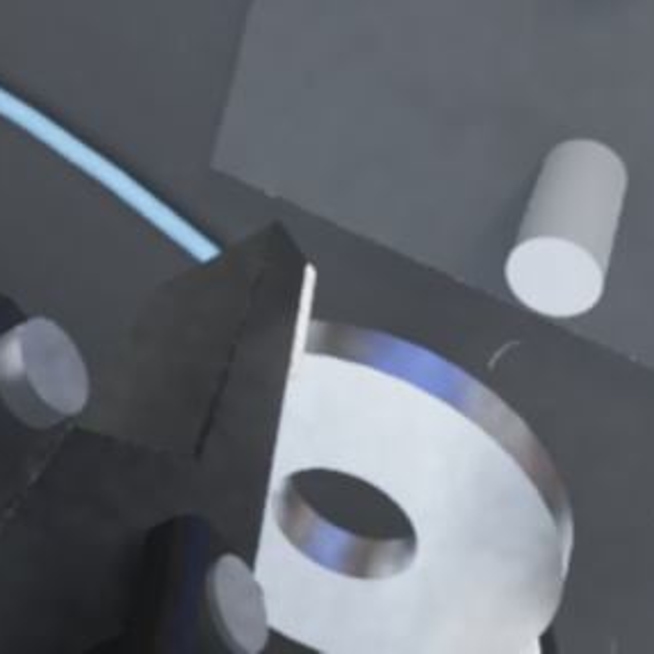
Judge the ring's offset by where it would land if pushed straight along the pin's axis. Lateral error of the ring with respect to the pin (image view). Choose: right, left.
Left
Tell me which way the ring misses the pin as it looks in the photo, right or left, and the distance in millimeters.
Left, 12.6 millimeters
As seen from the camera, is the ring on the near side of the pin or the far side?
near
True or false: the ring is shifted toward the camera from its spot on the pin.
True
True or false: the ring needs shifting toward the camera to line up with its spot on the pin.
False
